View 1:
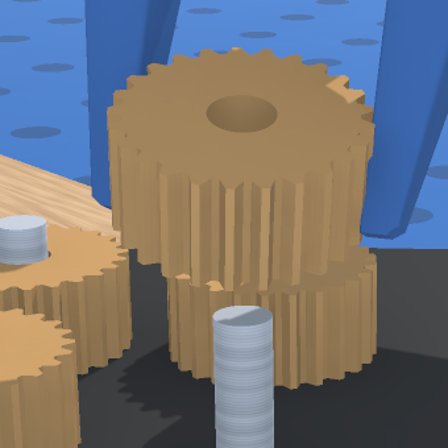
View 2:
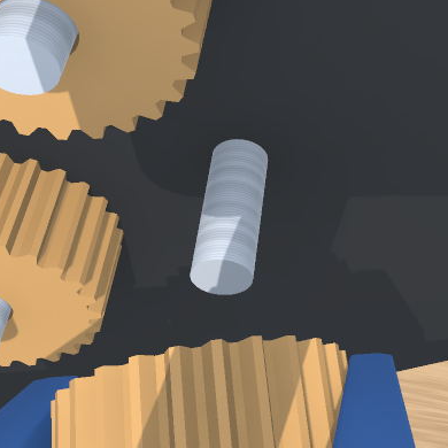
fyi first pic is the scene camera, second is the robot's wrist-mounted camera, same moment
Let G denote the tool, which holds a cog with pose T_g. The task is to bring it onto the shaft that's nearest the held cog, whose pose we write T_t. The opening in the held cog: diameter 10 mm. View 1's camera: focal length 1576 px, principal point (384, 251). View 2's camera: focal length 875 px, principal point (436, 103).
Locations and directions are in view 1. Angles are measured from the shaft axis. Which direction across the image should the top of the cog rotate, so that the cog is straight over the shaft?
Left
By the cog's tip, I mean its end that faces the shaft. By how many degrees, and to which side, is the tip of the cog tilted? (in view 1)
2° to the left
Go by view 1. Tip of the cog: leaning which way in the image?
Left
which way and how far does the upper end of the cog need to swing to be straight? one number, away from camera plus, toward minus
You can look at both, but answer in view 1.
+19°
